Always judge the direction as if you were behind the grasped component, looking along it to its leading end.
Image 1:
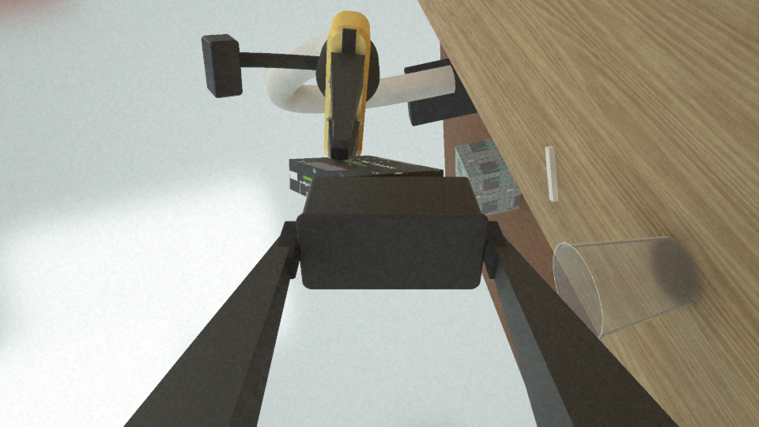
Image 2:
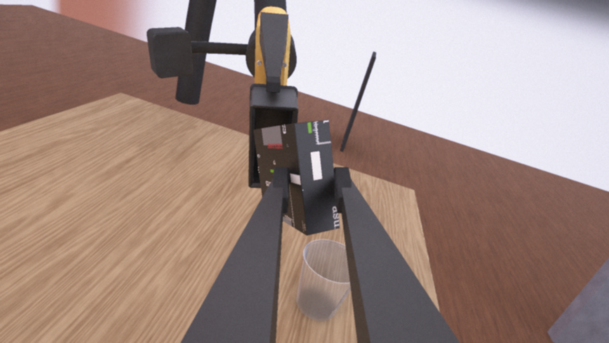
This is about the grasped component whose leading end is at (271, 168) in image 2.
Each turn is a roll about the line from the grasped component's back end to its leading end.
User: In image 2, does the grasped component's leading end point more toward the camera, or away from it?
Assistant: away
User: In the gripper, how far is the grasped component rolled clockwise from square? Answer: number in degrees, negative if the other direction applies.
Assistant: -6.8
